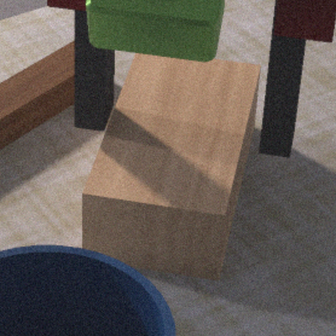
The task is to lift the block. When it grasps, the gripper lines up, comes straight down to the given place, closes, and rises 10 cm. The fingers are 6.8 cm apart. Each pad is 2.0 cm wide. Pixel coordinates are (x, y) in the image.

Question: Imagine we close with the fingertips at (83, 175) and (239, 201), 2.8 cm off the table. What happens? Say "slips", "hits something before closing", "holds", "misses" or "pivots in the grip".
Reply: holds
